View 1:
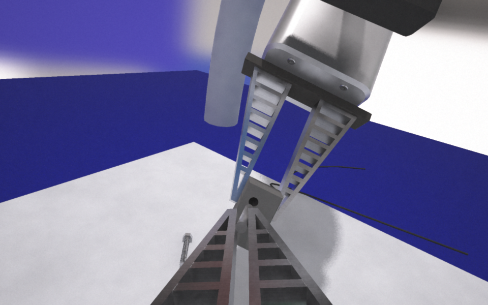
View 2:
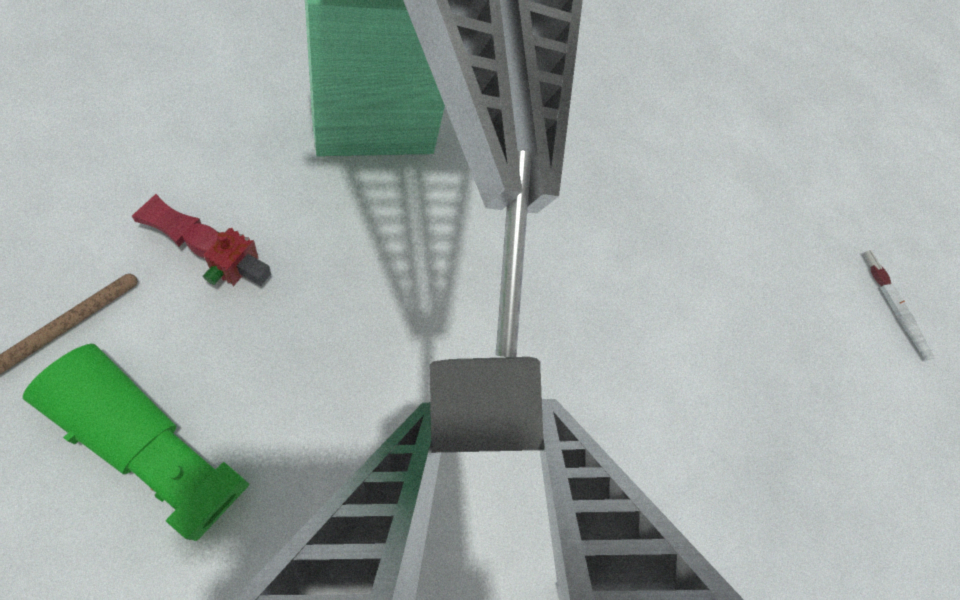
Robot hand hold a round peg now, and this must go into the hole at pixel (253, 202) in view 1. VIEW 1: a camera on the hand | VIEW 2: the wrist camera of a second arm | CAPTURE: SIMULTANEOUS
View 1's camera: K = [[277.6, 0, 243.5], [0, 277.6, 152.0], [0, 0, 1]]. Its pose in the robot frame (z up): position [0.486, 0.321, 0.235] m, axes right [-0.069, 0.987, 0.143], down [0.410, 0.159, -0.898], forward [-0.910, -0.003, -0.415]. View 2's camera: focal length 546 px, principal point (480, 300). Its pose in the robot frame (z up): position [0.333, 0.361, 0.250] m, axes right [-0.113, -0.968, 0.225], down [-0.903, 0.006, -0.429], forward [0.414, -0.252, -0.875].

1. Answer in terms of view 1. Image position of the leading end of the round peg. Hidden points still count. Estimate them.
(248, 208)

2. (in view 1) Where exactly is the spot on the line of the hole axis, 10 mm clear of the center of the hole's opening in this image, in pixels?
(253, 207)

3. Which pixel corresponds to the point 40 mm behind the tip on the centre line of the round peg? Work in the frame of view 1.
(241, 226)

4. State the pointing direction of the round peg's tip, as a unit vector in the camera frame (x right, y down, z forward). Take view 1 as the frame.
[0.08, 0.03, 1.00]

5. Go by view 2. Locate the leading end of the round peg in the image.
(505, 356)

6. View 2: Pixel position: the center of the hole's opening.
(501, 358)

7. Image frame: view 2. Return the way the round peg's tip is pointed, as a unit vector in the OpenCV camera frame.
[-0.08, 1.00, -0.02]

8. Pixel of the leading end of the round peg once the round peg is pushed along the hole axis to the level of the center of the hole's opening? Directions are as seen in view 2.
(506, 358)

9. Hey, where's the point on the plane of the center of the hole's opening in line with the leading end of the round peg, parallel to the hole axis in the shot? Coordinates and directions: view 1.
(248, 207)

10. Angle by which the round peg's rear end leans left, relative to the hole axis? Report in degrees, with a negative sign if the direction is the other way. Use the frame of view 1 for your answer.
3.6

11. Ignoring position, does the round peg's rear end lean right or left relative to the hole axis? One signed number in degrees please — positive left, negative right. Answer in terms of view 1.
3.6

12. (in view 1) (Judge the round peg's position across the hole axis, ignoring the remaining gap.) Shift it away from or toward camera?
Toward

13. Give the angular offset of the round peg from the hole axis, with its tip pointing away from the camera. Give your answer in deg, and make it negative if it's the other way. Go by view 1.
6.6

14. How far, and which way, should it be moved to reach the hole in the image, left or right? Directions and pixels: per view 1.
3 mm right

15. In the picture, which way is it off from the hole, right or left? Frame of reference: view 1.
left

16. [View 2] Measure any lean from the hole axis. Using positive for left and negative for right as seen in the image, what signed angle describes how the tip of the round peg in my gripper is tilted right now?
6.3°

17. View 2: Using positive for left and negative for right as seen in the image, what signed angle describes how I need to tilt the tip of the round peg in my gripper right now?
-6.3°

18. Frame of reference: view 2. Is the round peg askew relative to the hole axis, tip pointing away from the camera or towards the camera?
Away

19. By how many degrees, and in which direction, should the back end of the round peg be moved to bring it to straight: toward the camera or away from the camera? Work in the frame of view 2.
4.1°, away from the camera
